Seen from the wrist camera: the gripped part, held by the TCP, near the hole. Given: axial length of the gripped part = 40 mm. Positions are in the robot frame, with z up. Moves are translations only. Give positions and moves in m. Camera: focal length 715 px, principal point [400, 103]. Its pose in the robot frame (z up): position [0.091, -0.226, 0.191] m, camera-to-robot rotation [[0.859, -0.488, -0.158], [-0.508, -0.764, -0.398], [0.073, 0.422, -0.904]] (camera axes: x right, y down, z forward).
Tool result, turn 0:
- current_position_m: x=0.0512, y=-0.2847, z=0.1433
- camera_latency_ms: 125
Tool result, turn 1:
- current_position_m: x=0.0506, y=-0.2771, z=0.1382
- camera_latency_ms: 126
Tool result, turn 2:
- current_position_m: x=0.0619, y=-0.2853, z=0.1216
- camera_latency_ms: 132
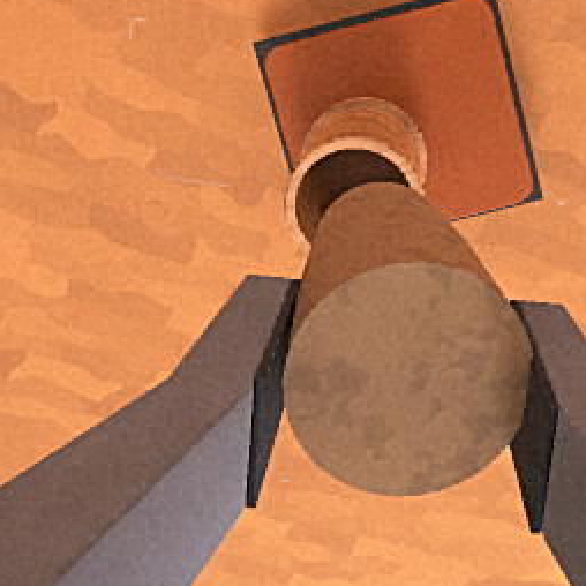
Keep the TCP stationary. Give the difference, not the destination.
x=0.0000, y=0.0000, z=0.0000
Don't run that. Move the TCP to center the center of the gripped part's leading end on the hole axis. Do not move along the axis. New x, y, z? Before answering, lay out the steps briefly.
Now at x=0.0619, y=-0.2853, z=0.1216
Move by x=-0.0085, y=-0.0008, z=0.0010
x: 0.0619 - 0.0085 = 0.0534
y: -0.2853 - 0.0008 = -0.2861
z: 0.1216 + 0.0010 = 0.1226
Answer: x=0.0534, y=-0.2861, z=0.1226
